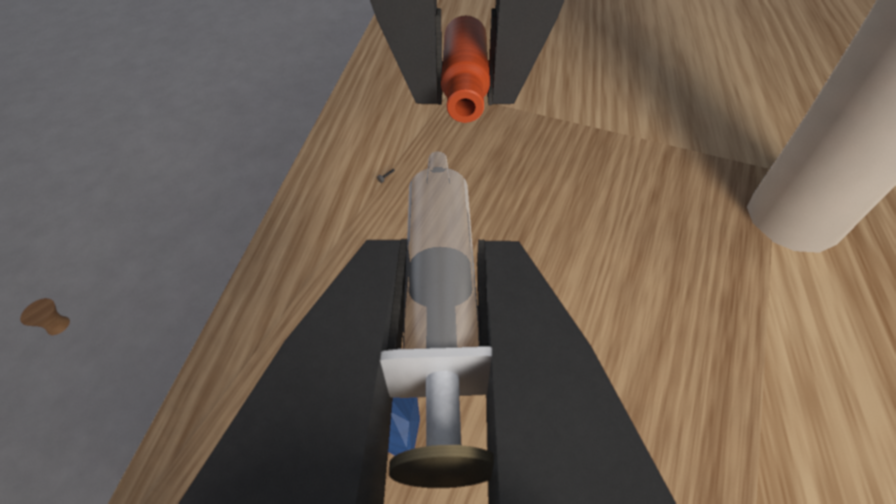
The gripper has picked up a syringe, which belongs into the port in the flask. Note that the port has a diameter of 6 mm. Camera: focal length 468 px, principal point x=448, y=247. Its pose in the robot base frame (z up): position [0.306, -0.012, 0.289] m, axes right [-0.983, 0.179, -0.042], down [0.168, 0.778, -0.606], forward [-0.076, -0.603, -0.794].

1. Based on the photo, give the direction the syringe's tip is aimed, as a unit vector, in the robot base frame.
[-0.15, -0.99, -0.06]
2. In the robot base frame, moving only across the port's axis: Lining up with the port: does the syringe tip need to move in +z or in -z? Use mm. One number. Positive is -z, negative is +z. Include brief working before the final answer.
Move right ≈ 6.9 mm, along [-0.98, 0.20, -0.06]
Move away from the camera ≈ 0.9 mm, along [0.07, 0.05, -1.00]
z: 6.9 × -0.06 + 0.9 × -1.0 = -1.3 mm
=> 1.3
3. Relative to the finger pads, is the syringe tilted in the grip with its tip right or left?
left
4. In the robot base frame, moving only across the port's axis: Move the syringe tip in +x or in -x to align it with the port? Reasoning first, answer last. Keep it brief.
Move right ≈ 6.9 mm, along [-0.98, 0.20, -0.06]
Move away from the camera ≈ 0.9 mm, along [0.07, 0.05, -1.00]
x: 6.9 × -0.98 + 0.9 × 0.07 = -6.7 mm
=> -x
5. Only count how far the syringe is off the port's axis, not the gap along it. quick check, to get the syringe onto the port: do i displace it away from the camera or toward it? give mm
away from the camera, 0.9 mm
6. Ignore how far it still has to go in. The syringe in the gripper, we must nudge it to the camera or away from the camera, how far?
Away from the camera, 0.9 mm.
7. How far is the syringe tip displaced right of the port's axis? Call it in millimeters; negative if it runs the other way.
-6.9
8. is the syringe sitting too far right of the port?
no
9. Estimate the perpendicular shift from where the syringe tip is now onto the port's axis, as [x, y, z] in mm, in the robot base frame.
[-6.7, 1.5, -1.3]
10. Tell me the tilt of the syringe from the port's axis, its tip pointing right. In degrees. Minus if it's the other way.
-3
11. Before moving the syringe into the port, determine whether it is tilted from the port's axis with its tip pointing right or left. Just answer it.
left
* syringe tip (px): x=437, y=158
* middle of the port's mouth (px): x=465, y=107
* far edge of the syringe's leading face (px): x=437, y=165
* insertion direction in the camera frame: [0.02, -0.76, 0.65]
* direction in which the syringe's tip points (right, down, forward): [-0.03, -0.76, 0.65]
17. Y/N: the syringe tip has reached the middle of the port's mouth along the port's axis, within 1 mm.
no
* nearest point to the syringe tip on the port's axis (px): x=465, y=162
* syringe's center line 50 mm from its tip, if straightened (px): x=426, y=334
